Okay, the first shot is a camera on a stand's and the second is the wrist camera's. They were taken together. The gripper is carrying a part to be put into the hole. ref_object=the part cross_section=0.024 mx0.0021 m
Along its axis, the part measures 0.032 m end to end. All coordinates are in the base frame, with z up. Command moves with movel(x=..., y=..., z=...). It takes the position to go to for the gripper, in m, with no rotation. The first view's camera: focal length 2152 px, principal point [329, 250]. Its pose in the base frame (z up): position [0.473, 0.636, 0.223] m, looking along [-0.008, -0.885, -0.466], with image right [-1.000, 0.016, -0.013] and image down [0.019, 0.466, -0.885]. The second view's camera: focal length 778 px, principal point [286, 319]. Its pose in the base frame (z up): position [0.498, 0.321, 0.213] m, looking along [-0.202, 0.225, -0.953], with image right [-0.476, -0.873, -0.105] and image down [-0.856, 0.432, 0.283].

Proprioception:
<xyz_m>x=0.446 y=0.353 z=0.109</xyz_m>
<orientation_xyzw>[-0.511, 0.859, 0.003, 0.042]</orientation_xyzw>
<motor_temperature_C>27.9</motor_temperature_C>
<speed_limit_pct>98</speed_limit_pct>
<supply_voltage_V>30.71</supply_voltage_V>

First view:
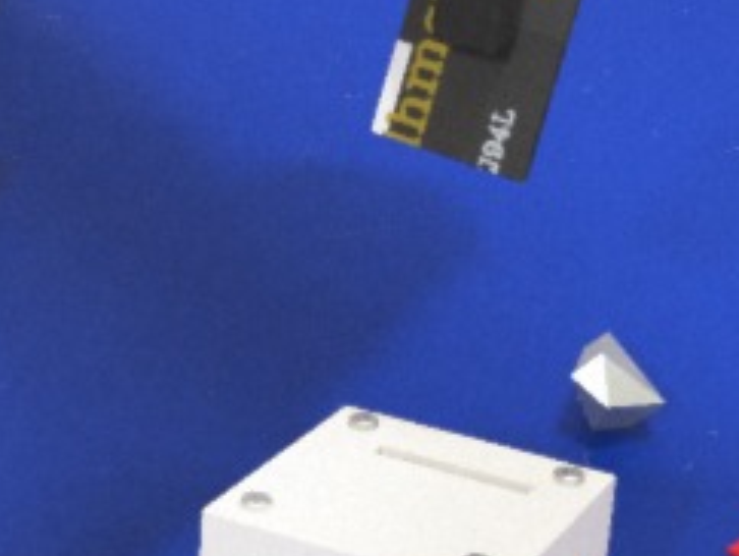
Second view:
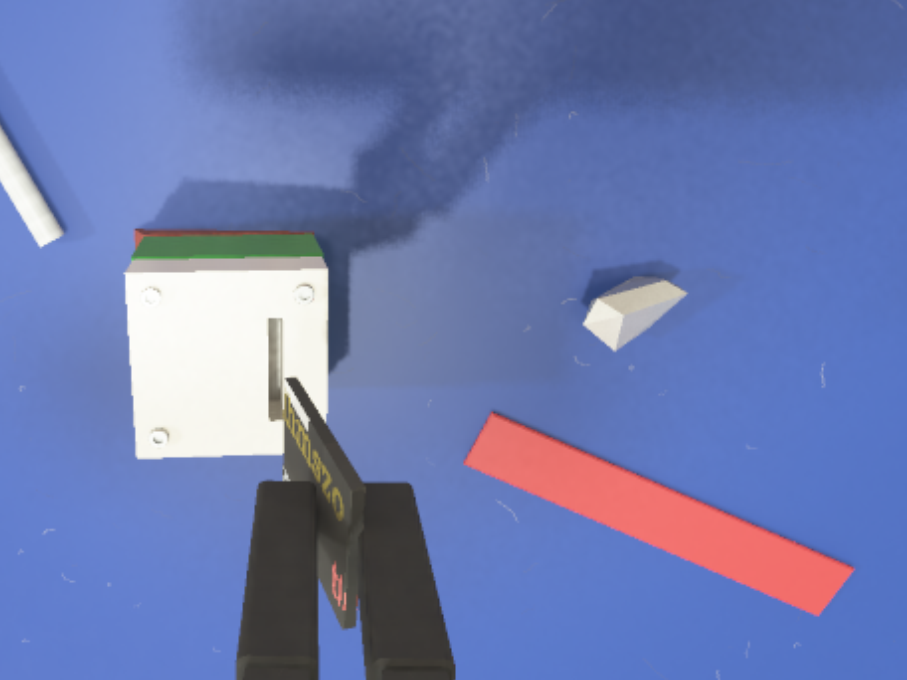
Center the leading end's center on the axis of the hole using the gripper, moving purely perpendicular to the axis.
movel(x=0.441, y=0.355, z=0.109)
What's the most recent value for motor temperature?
27.9 C
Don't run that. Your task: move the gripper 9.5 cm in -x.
movel(x=0.351, y=0.353, z=0.109)
